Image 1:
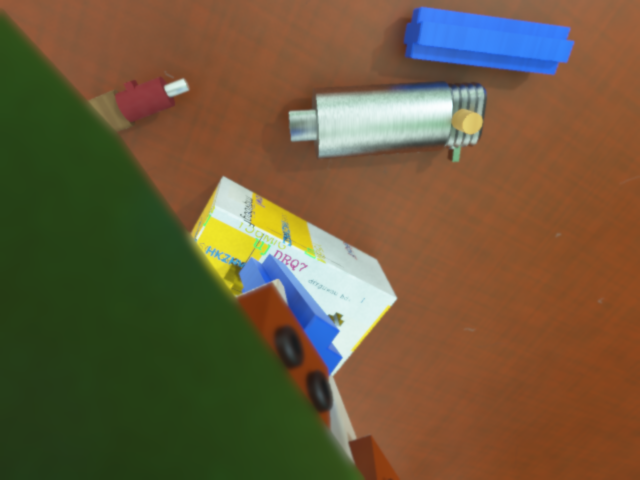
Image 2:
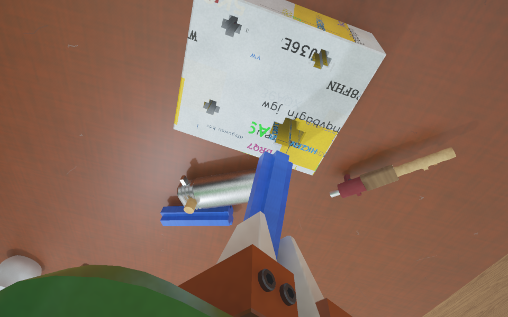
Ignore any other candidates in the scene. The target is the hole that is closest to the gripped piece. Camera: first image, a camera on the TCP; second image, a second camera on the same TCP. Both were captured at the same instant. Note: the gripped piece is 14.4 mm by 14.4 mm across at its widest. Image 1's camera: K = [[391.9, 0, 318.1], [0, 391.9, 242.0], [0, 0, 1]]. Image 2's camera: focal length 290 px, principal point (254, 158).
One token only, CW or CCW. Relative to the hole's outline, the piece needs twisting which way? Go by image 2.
CCW
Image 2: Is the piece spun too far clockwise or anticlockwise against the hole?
clockwise
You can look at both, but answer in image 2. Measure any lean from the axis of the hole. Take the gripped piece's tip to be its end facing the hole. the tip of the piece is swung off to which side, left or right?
right
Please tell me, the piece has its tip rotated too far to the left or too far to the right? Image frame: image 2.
Too far to the right.
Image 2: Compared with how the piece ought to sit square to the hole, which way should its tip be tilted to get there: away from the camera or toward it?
Away from the camera
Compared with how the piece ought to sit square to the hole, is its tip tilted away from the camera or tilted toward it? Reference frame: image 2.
Toward it
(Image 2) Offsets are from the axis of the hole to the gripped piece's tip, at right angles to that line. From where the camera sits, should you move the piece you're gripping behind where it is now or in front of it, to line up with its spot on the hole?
In front
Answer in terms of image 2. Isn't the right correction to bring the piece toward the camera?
Yes
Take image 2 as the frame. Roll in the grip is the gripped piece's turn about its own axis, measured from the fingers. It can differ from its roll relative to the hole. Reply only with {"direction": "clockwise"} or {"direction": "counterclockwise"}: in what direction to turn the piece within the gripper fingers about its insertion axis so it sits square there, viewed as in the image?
{"direction": "clockwise"}
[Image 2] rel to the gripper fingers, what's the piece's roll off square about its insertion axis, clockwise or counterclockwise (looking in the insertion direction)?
counterclockwise
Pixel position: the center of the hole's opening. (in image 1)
(247, 281)
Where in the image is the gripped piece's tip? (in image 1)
(263, 276)
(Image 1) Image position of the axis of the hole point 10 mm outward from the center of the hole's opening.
(246, 297)
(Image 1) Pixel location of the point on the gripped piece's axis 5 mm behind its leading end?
(266, 281)
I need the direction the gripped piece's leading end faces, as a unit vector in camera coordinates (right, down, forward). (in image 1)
[-0.28, -0.19, 0.94]
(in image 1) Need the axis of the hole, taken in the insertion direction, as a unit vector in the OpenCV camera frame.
[-0.13, -0.45, 0.88]
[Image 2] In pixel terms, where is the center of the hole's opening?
(286, 133)
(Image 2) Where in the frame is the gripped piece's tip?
(276, 159)
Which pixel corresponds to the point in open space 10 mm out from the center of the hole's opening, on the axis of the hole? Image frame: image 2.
(285, 145)
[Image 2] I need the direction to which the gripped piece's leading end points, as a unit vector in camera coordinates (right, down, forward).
[0.21, -0.80, 0.56]
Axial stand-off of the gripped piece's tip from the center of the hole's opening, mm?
9.7 mm
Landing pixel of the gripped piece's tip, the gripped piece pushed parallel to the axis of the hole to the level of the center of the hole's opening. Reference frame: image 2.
(277, 147)
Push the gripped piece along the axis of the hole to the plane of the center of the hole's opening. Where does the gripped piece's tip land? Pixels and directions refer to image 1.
(263, 261)
